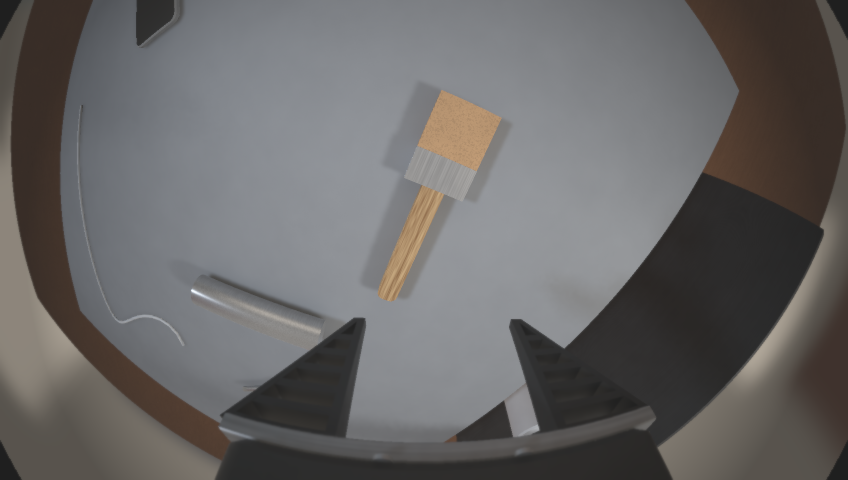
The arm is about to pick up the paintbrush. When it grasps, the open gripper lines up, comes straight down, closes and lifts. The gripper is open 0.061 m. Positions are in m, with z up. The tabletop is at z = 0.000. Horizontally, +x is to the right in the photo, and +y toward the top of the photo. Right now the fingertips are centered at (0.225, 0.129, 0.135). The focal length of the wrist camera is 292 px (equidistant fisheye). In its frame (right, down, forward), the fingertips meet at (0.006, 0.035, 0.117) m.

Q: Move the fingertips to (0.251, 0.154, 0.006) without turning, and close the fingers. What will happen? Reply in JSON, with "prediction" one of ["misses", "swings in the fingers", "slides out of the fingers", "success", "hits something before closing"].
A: {"prediction": "hits something before closing"}

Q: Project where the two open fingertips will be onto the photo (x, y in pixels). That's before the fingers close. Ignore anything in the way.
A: (423, 185) and (500, 189)

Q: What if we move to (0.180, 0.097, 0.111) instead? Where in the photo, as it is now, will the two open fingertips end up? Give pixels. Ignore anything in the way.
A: (301, 334) and (407, 341)

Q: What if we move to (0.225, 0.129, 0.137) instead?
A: (364, 326) and (511, 327)

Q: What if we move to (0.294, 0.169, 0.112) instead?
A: (525, 211) and (630, 218)

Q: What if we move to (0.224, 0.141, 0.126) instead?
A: (362, 286) and (506, 288)
